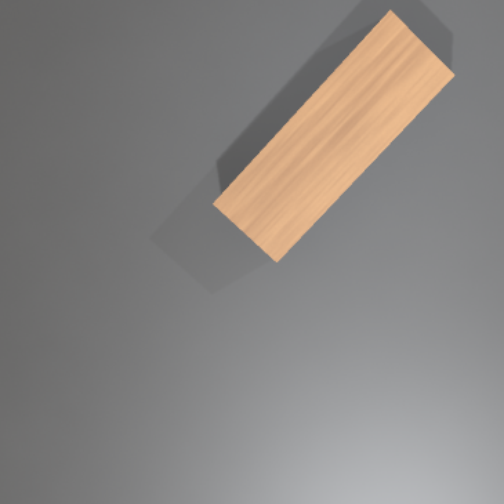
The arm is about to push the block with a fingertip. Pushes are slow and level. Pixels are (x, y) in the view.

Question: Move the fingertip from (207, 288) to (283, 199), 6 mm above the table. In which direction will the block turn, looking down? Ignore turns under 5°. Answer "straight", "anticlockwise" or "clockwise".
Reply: straight
